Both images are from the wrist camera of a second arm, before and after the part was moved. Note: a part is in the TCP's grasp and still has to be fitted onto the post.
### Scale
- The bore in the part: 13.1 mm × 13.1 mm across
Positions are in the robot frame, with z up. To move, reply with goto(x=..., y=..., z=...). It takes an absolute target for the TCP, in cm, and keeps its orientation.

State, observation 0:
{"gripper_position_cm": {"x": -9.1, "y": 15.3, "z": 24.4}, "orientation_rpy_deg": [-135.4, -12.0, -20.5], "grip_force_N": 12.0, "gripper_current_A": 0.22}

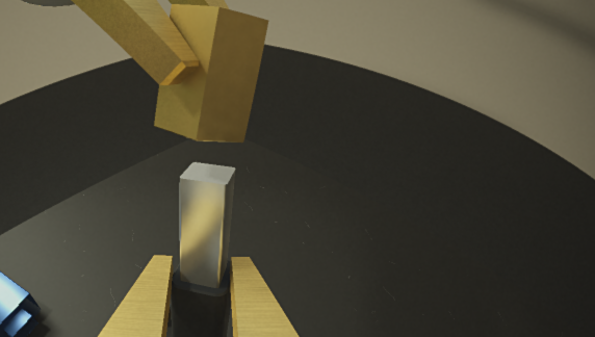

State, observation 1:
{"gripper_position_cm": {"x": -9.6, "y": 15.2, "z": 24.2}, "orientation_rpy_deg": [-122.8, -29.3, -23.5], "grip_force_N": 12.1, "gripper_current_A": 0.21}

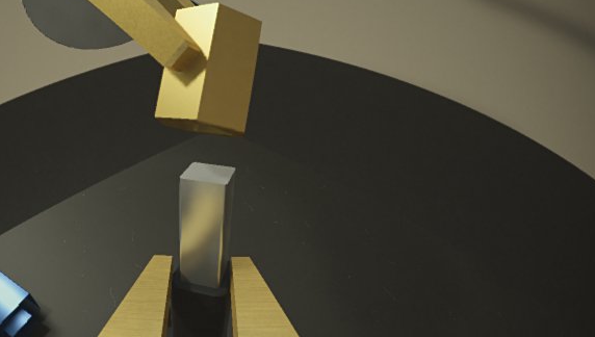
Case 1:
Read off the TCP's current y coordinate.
15.2 cm
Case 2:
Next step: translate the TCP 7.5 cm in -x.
goto(x=-17.1, y=15.2, z=24.2)
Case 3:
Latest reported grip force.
12.1 N
